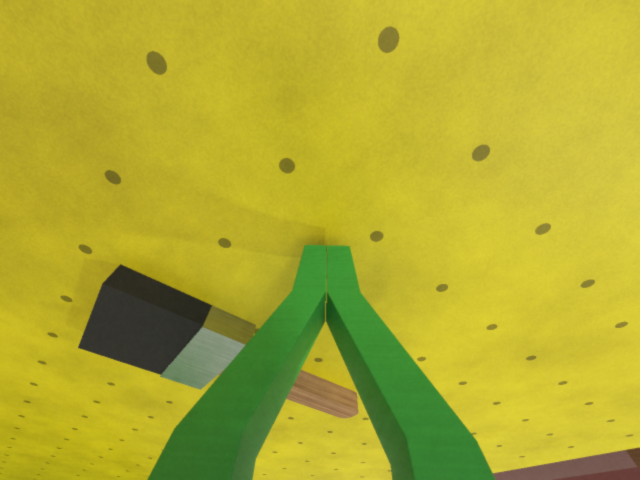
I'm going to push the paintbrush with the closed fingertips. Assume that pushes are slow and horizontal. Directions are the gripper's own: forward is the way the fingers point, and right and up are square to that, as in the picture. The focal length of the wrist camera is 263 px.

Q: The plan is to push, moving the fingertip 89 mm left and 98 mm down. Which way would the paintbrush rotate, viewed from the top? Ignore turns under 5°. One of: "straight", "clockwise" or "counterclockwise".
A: counterclockwise

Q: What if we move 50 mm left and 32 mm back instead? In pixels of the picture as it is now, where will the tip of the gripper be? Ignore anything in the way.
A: (159, 328)

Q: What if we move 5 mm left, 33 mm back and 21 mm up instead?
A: (306, 286)

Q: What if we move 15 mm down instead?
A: (326, 287)
